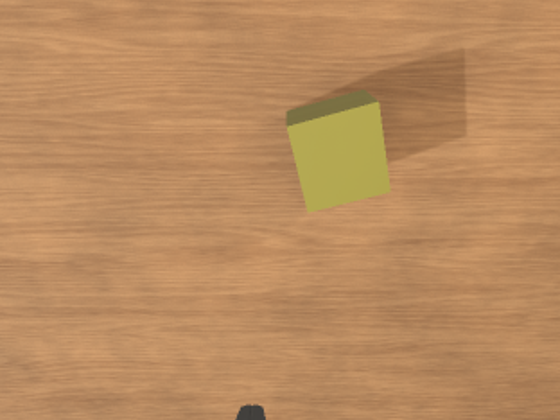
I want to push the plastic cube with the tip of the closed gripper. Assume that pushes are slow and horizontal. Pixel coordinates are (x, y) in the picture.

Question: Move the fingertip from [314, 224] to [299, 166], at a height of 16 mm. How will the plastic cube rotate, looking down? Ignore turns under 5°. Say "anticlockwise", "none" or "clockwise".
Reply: clockwise
